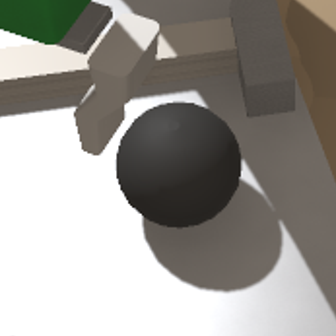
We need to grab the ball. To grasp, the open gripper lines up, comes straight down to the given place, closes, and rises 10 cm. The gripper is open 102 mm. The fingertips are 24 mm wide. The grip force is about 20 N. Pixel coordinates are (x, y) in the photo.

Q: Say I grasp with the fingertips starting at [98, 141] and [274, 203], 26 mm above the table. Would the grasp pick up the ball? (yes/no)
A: yes
